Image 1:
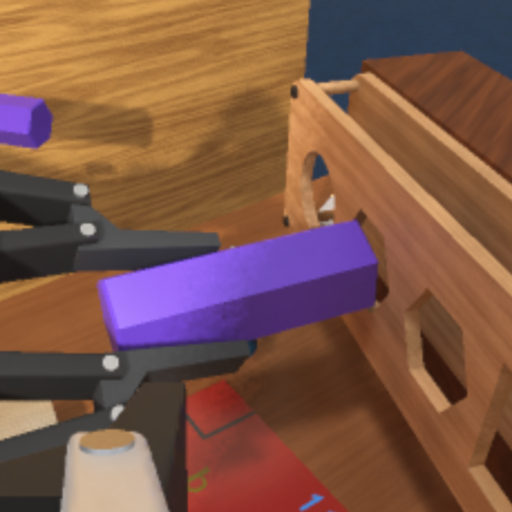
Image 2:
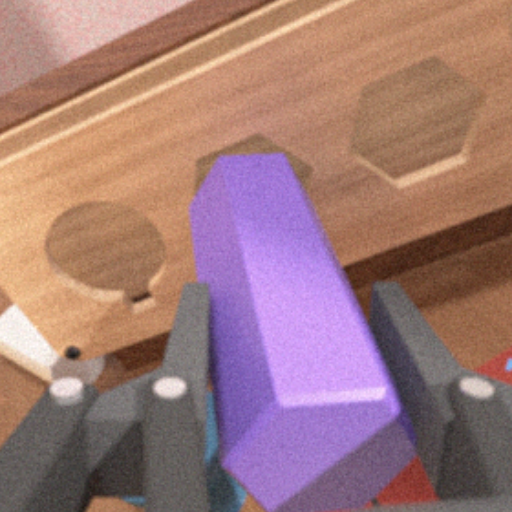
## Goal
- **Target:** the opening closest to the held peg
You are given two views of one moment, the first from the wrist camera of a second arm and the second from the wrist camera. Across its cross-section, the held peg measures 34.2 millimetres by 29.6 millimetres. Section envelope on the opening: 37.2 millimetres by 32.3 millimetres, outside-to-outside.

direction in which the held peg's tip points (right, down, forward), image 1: [0.94, -0.24, 0.25]
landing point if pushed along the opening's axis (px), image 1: [364, 261]
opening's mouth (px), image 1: [365, 261]
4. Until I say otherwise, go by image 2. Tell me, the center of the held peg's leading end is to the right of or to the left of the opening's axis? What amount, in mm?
left, 0.6 mm
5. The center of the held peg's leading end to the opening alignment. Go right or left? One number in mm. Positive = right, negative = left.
0.6
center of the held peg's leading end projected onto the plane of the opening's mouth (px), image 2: [249, 196]
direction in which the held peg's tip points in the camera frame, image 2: [-0.10, -0.53, 0.84]
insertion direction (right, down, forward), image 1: [0.97, -0.16, 0.20]
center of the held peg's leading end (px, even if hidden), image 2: [249, 201]
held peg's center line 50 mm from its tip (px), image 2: [282, 315]
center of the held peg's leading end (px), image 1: [356, 263]
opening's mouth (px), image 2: [251, 193]
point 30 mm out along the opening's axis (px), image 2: [256, 253]
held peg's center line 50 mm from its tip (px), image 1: [221, 297]
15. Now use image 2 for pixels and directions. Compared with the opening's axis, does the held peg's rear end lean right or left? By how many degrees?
right, 5.8°
